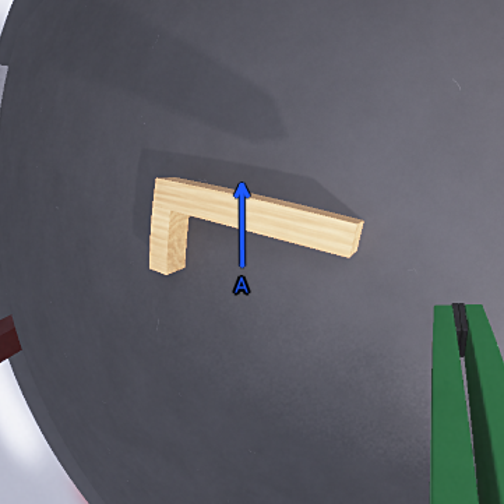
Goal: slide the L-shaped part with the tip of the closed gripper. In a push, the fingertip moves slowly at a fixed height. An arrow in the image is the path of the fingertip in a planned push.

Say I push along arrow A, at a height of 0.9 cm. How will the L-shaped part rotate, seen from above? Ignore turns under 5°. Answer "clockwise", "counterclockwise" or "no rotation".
counterclockwise
